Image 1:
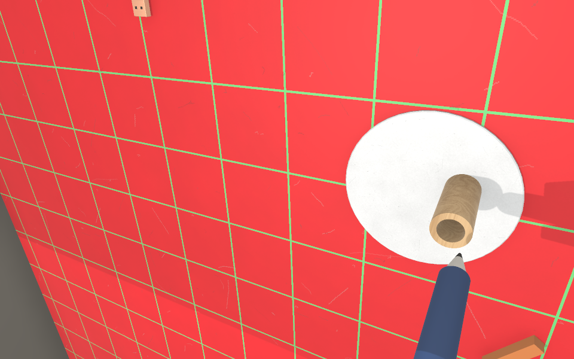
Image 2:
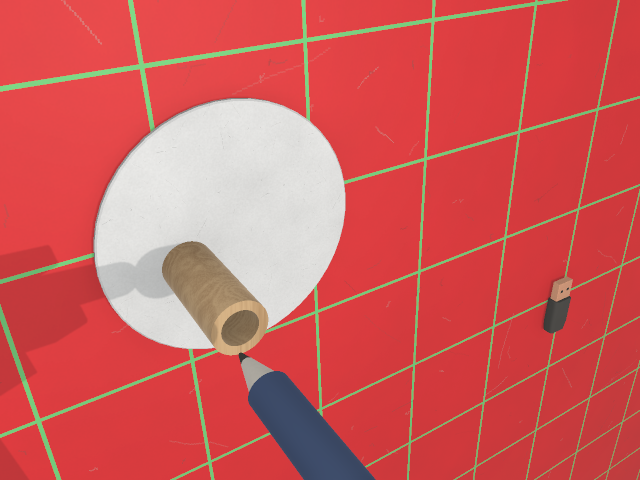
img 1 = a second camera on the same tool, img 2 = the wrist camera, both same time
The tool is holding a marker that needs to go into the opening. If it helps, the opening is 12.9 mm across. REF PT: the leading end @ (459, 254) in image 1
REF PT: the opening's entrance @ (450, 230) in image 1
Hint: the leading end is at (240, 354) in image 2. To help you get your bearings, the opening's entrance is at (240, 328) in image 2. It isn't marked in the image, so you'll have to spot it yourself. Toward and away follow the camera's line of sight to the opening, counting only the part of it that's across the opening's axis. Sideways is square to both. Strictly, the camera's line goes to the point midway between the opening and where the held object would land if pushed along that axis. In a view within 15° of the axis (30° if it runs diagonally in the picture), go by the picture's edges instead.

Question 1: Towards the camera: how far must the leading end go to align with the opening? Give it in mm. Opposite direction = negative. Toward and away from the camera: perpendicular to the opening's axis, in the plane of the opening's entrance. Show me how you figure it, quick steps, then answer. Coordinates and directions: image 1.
Image 1: leading end at (459, 254), opening at (450, 230)
Image 2: leading end at (240, 354), opening at (240, 328)
Let g be the gap along the axis, d the offset away from image 1's camera, and s the offset to the right in image 1
s ≈ 6.4 mm
In image 1 it looks 8.7 mm out along the axis: 0.54 g + 0.84 d - 0.02 s = 8.7
In image 2 it looks 5.7 mm out along the axis: 0.67 g - 0.65 d - 0.36 s = 5.7
Solving: g = 13.6 mm, d = 1.7 mm
Answer: +1.7
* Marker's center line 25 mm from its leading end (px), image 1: (451, 289)
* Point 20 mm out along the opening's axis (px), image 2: (270, 364)
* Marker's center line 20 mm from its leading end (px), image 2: (272, 395)
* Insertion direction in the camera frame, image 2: [-0.52, -0.40, 0.76]
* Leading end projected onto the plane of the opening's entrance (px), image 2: (221, 329)
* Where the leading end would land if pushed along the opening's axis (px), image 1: (463, 237)
